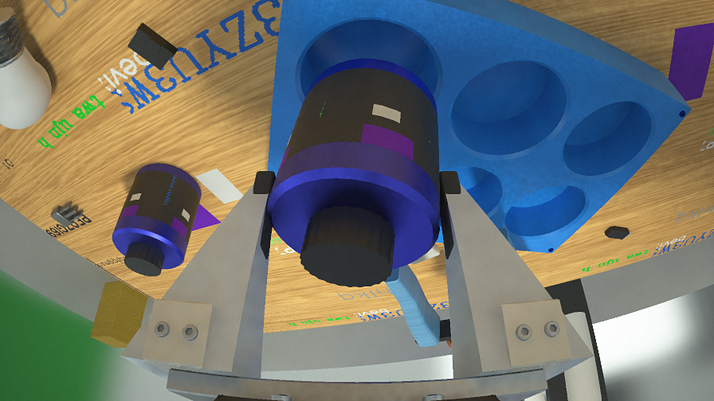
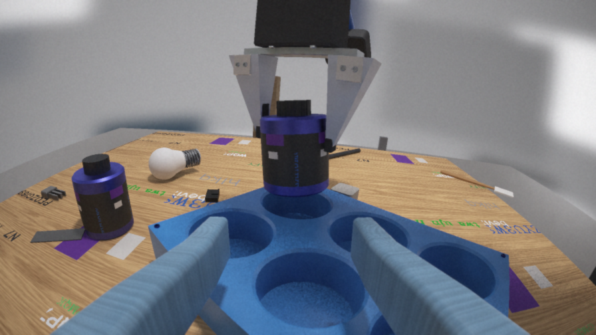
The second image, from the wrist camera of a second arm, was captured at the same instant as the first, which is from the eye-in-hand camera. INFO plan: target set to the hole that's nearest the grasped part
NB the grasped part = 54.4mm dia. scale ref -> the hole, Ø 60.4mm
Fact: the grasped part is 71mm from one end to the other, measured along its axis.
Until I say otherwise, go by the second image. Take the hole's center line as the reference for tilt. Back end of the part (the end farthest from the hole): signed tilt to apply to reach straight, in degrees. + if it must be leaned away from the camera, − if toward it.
-4.1°
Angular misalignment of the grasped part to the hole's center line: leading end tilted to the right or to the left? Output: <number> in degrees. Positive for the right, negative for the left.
+6.1
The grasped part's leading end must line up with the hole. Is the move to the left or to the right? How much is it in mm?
1 mm right
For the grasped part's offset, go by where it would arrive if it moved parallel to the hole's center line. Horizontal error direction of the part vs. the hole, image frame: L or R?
L
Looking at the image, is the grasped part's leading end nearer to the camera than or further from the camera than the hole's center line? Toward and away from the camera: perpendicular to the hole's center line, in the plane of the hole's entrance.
Nearer
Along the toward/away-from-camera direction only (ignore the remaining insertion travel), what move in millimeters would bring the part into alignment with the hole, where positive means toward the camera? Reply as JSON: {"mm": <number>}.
{"mm": -4}
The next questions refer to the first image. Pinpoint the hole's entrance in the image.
(369, 83)
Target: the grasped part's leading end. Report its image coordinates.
(370, 112)
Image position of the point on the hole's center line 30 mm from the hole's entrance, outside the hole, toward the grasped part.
(371, 129)
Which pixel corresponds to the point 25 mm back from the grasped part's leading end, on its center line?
(363, 155)
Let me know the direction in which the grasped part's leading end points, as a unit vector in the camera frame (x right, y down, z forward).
[0.13, -0.78, 0.61]
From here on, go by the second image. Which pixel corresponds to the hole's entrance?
(296, 200)
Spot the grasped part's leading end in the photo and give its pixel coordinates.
(296, 186)
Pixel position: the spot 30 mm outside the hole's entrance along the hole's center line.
(299, 168)
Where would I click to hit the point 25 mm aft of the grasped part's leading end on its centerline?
(295, 157)
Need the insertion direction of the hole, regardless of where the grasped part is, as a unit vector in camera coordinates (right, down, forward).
[-0.07, 0.94, 0.33]
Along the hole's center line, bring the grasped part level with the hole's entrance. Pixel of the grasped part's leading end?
(295, 202)
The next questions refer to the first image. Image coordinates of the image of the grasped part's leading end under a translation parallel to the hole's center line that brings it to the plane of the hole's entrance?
(369, 91)
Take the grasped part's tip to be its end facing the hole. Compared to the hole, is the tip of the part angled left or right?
Right.
